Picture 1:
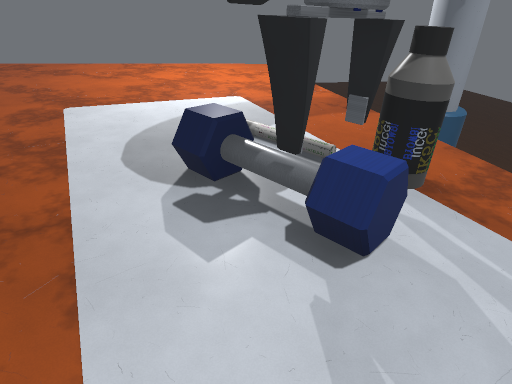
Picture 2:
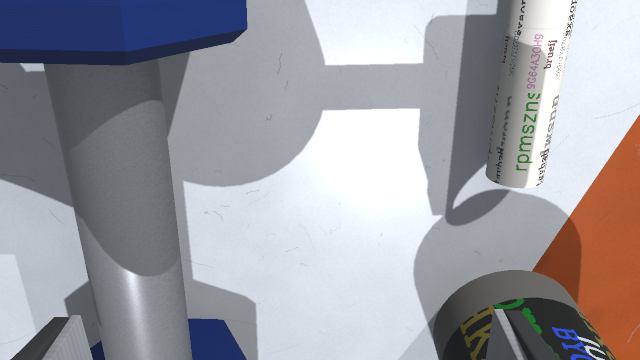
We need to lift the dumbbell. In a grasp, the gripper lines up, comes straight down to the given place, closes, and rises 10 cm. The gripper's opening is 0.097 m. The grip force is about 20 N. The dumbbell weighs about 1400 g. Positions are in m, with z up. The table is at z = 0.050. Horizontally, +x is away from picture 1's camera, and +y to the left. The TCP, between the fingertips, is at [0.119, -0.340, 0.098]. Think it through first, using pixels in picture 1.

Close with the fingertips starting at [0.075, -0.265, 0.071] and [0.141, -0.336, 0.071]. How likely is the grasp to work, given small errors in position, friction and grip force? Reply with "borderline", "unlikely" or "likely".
Open fingertips: [230, 186] and [313, 155]
Their height above the table: 0.021 m
Way in: clear.
The fingers overlap it by 0.019 m from their tips.
Width at the pads: 0.023 m
Once gripped, the pads press on it head-on.
Weight: about 1400 g
Center of mass: [274, 165], 0.005 m horizontally from the middle of where it's gripped
The pads can hold that.
Answer: likely
